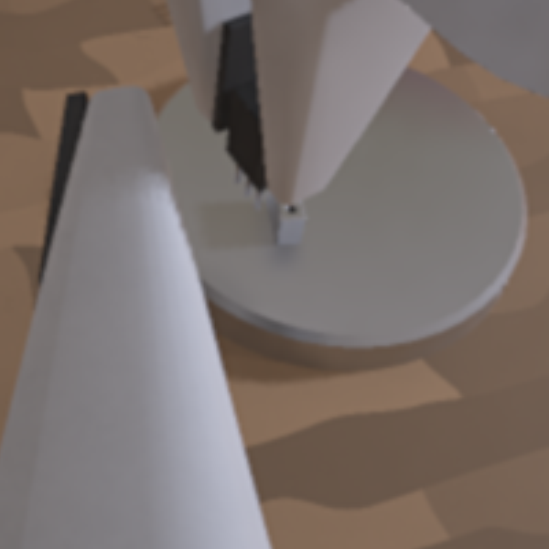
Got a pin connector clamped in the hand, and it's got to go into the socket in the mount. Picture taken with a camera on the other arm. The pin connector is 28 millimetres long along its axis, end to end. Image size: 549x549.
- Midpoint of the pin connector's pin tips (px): (247, 194)
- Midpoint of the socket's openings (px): (288, 196)
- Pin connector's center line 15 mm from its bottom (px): (254, 149)
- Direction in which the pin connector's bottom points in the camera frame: [-0.04, 0.67, 0.74]
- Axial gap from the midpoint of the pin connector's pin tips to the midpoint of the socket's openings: 9.4 mm
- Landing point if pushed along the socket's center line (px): (242, 223)
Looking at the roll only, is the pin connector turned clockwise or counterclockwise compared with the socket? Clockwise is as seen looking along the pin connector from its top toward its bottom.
Counterclockwise
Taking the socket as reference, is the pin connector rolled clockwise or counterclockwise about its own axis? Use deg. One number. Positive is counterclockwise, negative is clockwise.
+24.7
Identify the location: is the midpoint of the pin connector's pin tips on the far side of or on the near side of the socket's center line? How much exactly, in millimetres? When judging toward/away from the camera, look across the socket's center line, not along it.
Near side, 9.6 mm
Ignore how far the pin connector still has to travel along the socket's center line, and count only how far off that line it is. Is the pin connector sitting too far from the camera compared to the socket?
No
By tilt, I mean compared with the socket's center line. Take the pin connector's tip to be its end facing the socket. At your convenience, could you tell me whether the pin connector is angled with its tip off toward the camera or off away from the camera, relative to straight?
Away
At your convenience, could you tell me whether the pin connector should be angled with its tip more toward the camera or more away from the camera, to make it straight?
Toward
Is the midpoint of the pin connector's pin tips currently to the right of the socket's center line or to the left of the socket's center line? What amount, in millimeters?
Left, 8.4 mm
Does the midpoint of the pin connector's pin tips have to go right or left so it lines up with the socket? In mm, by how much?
Right, 8.4 mm
